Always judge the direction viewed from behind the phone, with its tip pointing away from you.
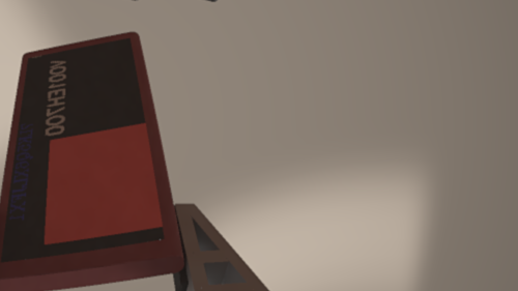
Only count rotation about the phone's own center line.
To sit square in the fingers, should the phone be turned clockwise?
Yes
